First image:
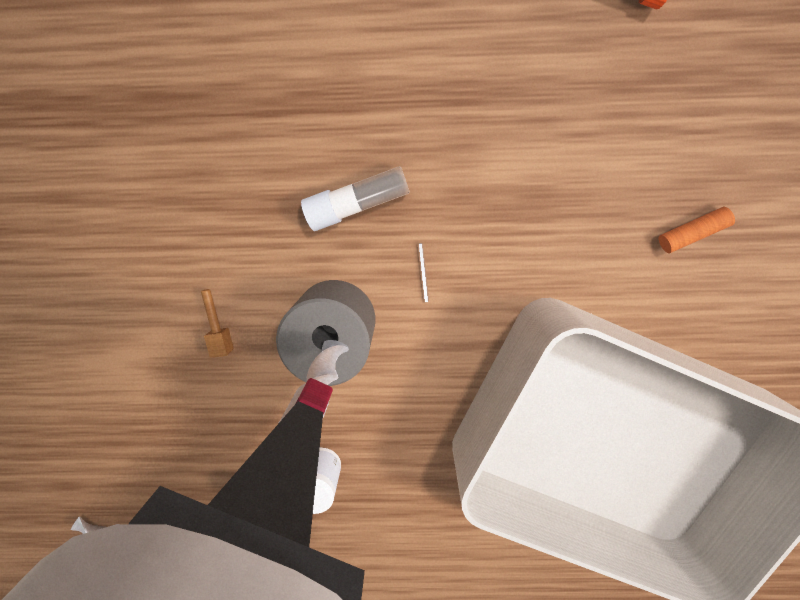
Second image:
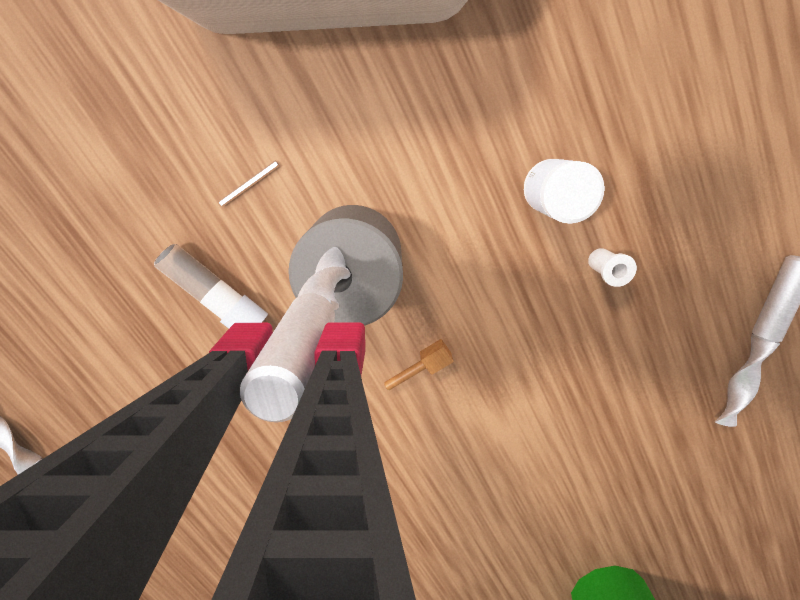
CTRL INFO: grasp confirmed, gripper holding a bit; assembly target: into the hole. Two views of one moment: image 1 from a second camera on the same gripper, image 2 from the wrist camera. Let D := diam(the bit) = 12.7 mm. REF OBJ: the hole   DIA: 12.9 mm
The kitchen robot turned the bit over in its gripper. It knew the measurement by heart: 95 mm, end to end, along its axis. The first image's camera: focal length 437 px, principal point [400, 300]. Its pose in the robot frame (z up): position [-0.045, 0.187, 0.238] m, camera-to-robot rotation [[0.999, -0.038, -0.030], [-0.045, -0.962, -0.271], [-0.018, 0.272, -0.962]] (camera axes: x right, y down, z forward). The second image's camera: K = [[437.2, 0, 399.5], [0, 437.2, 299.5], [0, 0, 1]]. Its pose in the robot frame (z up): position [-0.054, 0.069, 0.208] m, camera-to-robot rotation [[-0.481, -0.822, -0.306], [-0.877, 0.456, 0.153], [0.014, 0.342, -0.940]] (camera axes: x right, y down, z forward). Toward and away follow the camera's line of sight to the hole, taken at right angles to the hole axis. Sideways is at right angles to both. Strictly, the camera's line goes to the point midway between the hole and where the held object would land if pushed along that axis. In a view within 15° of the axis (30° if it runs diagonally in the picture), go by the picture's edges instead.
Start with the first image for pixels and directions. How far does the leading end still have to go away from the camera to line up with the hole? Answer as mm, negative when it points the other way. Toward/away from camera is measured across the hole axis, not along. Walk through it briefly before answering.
The first image: leading end at [336, 346], hole at [325, 337]
The second image: leading end at [337, 262], hole at [336, 277]
Let g be the gap along the axis, d the offset away from the first image's camera, and s the offset to the right in the first image
s ≈ 6.5 mm
In the first image it looks 1.3 mm out along the axis: 0.39 g + 0.92 d - 0.04 s = 1.3
In the second image it looks -5.7 mm out along the axis: 0.32 g - 0.4 d - 0.86 s = -5.7
Solving: g = 1.2 mm, d = 1.2 mm
=> -1.2
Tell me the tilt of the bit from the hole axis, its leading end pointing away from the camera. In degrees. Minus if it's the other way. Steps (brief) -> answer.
Leading end at [336, 346]
30 mm back along its center line: [324, 371]
If it were straight, that would be at [324, 373]
The difference has a component of 0.9 px nearer to the camera
At about 2.18 px/mm, that's 0.9 / 2.18 = 0.4 mm
Its tail end leans asin(0.4 / 30) = 1° that way, so its leading end points further from the camera
=> 1
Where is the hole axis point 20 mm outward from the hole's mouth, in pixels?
[316, 353]
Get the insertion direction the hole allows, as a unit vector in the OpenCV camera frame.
[0.02, -0.27, 0.96]
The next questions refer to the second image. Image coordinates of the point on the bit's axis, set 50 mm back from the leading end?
[314, 310]
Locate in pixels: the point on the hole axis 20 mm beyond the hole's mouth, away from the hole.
[329, 293]
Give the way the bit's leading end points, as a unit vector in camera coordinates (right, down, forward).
[0.00, -0.35, 0.94]
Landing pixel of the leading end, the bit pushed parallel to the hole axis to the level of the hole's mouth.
[338, 261]
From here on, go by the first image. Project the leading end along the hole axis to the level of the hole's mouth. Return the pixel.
[336, 345]
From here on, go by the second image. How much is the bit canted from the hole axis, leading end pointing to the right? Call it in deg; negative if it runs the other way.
0
